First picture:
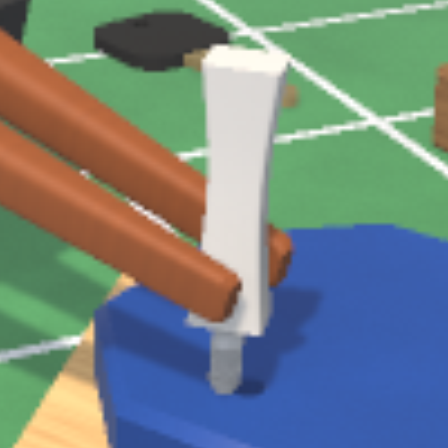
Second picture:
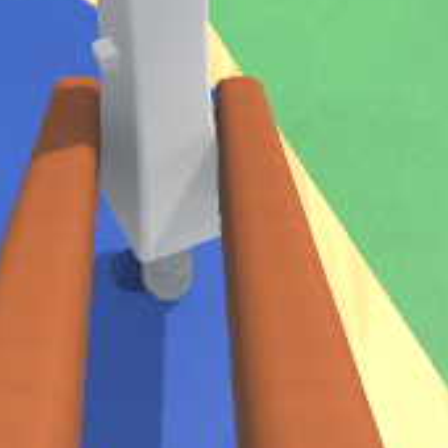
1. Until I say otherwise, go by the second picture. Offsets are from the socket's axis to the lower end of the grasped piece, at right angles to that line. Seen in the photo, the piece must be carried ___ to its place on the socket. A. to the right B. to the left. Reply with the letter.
B

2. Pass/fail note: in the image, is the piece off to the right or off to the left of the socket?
Off to the right

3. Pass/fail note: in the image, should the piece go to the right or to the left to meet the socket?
To the left

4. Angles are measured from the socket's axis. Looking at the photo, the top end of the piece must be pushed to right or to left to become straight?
right

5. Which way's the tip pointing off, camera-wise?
Toward the camera.

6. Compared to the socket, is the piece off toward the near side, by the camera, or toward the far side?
Toward the near side, 1.9 mm.
